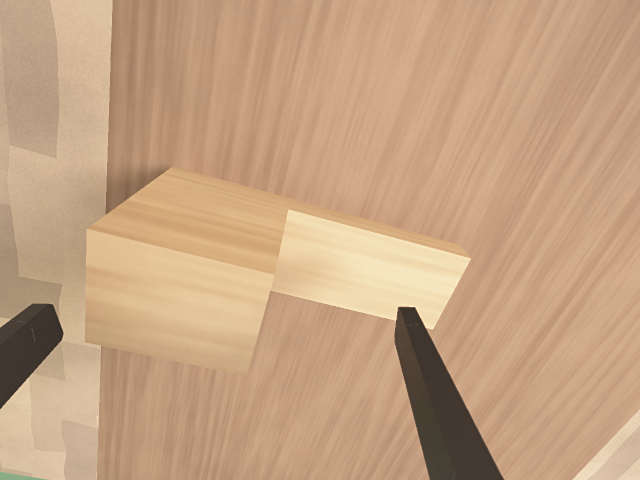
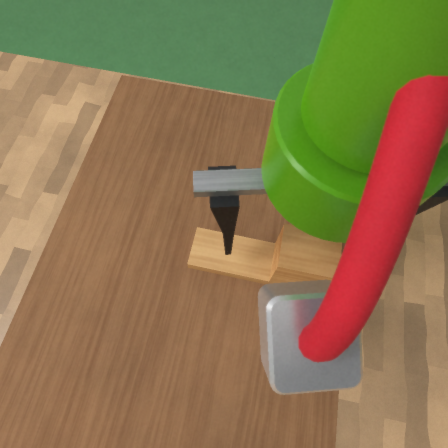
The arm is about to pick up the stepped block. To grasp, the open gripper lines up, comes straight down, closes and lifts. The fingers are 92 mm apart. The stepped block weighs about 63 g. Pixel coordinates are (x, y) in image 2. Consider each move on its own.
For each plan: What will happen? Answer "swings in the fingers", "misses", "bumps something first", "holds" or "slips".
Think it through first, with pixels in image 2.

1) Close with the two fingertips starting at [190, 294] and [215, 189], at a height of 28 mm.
Way in: clear.
Between the pads: nothing. They close 17 mm short of it.
Answer: misses

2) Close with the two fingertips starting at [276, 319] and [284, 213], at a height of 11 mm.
Way in: clear.
The fingers overlap it by 42 mm from their tips.
Width at the pads: 34 mm
Once gripped, the pads press on it head-on.
Weight: about 63 g
Center of mass: [283, 260], 1 mm horizontally from the middle of where it's gripped
The pads can hold that.
Answer: holds

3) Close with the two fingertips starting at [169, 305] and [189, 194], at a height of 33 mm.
Way in: clear.
Between the pads: nothing. They close 21 mm short of it.
Answer: misses

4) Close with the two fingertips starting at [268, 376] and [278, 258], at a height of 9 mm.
Way in: a finger hits the stepped block at [282, 234].
Answer: bumps something first
